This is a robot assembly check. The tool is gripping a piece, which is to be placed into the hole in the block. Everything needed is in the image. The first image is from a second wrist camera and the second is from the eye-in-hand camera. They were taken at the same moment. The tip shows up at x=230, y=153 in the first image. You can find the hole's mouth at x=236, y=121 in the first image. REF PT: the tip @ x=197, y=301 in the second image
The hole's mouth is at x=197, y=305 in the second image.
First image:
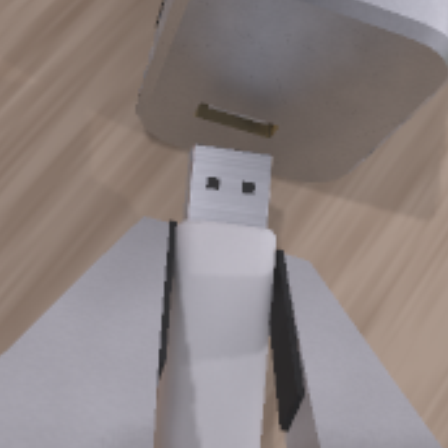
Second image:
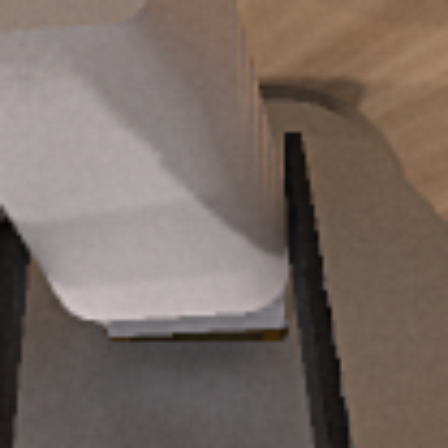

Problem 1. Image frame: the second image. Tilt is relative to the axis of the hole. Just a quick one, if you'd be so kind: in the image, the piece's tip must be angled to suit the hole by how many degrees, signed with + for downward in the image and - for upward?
-5°

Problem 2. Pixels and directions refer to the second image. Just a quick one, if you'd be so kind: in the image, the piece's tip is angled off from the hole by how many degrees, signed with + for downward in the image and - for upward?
+5°

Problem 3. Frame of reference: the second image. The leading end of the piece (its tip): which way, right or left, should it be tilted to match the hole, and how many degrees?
Left, 8°

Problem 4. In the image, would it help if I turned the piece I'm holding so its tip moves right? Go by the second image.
No

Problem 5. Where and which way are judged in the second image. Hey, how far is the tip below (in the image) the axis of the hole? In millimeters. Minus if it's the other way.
1.2

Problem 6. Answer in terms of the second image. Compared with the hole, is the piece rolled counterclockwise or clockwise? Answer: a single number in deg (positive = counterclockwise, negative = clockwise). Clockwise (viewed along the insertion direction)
1
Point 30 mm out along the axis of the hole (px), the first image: x=195, y=306
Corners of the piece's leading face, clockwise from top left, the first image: x=194, y=143, x=272, y=154, x=265, y=162, x=188, y=151
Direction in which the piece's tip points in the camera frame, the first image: [0.08, -0.98, 0.20]
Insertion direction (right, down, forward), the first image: [0.20, -0.93, 0.31]
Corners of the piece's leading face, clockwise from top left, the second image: x=109, y=276, x=285, y=264, x=288, y=328, x=109, y=338
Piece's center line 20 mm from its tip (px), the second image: x=152, y=195
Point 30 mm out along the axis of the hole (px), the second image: x=202, y=184
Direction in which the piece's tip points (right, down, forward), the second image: [0.16, 0.37, 0.91]
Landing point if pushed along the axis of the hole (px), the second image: x=196, y=321
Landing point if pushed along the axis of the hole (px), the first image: x=238, y=118

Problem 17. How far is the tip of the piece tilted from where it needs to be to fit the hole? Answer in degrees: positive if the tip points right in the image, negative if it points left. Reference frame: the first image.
-7°
